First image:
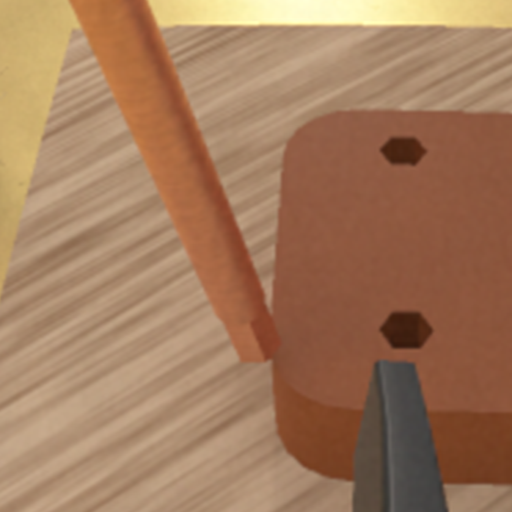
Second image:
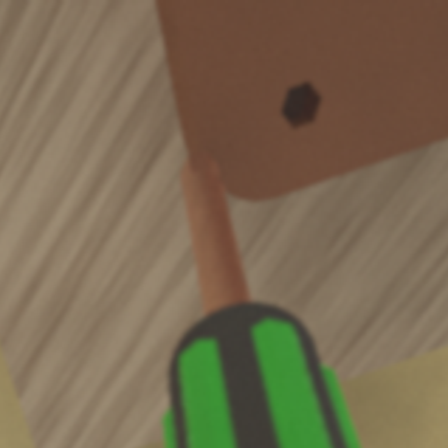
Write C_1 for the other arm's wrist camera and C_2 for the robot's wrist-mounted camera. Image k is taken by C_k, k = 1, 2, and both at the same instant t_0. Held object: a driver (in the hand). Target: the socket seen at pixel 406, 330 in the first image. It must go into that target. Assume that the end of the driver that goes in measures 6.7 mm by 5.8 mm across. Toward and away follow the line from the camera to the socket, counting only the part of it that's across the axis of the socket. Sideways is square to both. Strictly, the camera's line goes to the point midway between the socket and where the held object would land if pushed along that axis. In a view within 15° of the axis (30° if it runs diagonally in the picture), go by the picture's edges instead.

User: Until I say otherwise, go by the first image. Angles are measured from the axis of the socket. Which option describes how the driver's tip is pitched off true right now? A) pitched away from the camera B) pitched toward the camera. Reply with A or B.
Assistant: A

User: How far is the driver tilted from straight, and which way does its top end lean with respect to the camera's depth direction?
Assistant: 7 degrees, top end toward the camera

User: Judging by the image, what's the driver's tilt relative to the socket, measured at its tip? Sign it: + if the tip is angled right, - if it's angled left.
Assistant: 9°

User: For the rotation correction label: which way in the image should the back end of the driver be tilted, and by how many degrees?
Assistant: Right, 9°

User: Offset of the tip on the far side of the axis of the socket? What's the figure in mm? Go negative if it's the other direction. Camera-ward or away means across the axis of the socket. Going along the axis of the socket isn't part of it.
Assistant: -3.2

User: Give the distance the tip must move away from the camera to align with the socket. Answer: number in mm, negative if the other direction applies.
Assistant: +3.2
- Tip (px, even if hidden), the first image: (257, 345)
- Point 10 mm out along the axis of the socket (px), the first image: (409, 279)
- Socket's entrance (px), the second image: (301, 105)
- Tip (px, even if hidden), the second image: (198, 170)
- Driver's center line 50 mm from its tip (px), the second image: (225, 294)
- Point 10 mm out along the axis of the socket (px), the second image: (318, 112)
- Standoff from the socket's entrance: 1.3 mm
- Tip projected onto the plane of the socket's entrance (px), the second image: (197, 169)
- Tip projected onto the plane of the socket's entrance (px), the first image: (258, 351)

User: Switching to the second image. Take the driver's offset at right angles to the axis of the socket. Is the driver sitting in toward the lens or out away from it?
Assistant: in
